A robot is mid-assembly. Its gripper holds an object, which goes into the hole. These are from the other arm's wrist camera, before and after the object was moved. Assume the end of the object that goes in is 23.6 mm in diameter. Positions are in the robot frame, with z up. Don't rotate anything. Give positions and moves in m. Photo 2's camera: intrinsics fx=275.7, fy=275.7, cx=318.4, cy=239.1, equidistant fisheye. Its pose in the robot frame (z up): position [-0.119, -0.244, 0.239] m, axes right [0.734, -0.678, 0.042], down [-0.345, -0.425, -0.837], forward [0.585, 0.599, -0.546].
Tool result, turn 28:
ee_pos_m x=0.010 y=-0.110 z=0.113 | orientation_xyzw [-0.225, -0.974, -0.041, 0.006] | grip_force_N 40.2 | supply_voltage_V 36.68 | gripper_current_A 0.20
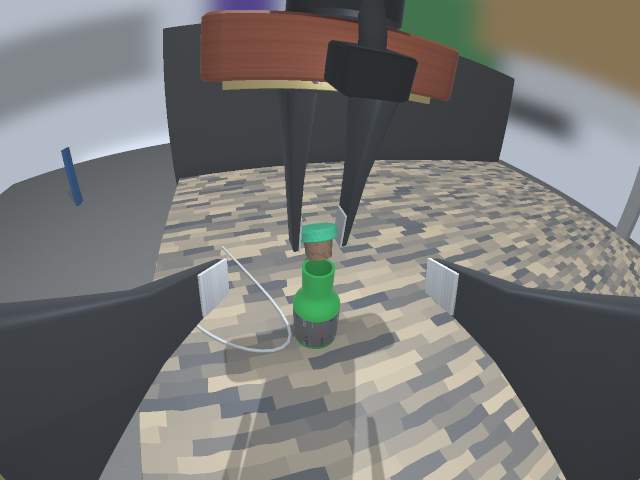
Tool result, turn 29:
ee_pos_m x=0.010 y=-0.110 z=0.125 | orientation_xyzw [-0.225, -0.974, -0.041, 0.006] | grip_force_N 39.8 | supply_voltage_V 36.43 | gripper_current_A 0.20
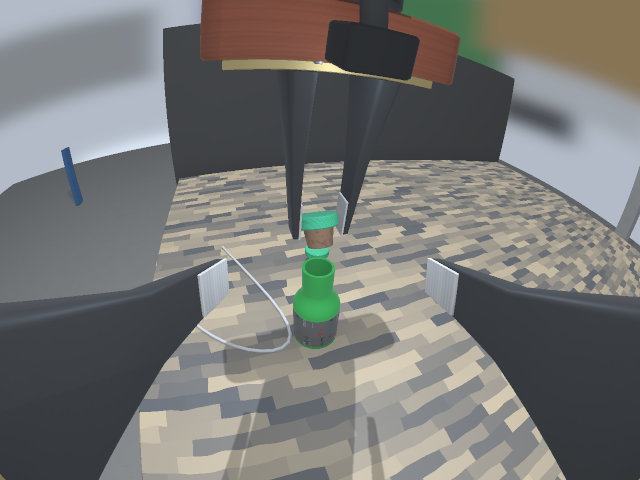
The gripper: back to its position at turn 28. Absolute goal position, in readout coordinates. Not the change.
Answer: x=0.010 y=-0.110 z=0.113
